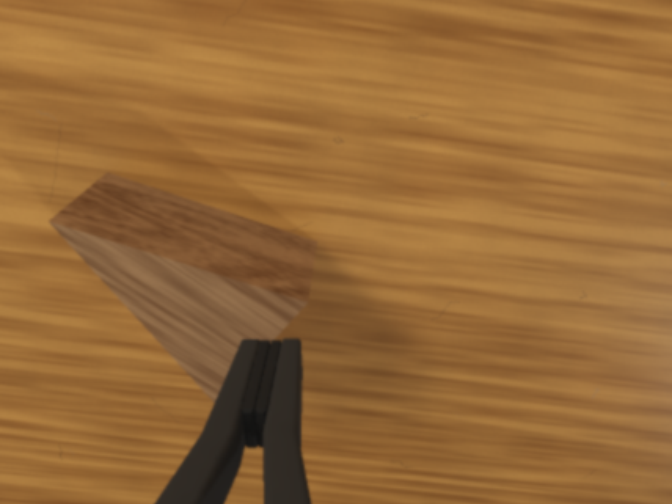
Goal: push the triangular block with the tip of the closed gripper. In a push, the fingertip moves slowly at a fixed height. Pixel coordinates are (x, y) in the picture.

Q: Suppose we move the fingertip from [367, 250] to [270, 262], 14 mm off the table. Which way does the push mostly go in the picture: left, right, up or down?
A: left

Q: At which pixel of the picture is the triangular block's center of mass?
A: [210, 279]

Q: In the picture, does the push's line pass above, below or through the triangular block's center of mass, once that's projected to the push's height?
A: Through it

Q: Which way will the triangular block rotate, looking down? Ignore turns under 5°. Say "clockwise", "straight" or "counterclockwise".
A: straight
